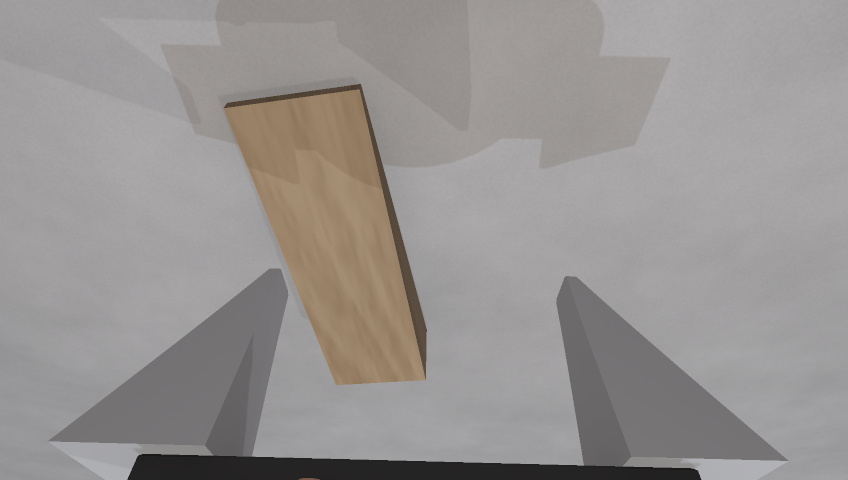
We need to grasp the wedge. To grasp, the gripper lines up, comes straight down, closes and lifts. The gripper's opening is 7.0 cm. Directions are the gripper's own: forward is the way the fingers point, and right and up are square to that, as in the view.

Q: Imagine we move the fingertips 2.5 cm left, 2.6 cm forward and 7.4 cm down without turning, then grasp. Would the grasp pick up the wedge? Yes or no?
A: Yes
